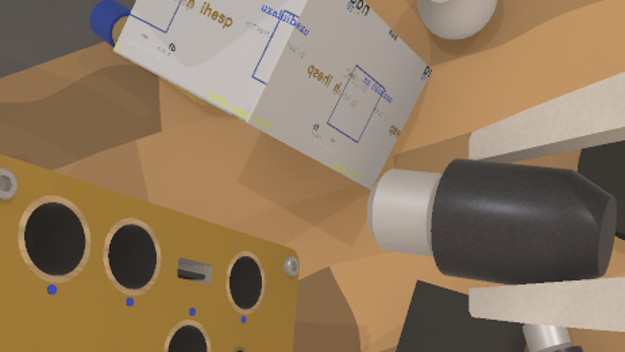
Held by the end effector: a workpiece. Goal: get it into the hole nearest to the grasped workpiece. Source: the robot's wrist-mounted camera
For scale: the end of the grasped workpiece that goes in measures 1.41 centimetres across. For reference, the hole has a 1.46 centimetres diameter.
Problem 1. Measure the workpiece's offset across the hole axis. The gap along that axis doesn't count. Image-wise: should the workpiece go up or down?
Down
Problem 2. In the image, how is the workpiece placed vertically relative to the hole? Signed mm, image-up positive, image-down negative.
+6 mm
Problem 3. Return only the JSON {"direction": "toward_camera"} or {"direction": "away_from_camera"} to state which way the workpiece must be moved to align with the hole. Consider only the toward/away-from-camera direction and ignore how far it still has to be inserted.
{"direction": "toward_camera"}
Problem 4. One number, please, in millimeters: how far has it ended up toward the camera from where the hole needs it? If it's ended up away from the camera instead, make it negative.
-3 mm
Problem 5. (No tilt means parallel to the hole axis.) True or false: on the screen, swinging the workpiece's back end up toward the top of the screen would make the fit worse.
False
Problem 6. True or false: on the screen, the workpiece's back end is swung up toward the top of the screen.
False
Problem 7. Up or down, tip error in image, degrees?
Up 6°
